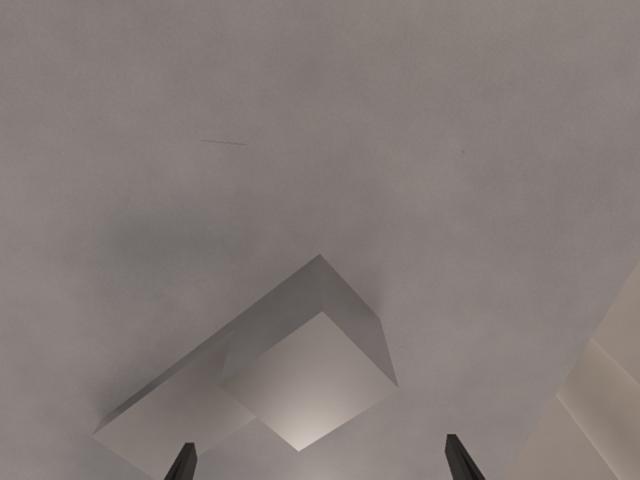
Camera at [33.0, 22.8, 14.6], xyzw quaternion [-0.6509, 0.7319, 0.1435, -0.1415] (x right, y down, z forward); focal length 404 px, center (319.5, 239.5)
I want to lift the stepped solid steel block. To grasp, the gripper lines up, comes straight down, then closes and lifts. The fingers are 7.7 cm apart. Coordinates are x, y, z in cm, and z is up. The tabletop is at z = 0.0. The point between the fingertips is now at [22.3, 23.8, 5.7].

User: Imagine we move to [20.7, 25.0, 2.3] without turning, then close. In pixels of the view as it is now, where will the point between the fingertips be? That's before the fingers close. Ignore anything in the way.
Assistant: [293, 405]

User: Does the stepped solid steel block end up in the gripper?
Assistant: No

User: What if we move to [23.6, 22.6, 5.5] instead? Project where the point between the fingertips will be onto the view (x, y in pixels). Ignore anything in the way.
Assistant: [356, 408]

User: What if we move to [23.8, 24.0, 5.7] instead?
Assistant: [310, 412]

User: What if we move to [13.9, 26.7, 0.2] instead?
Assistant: [281, 475]
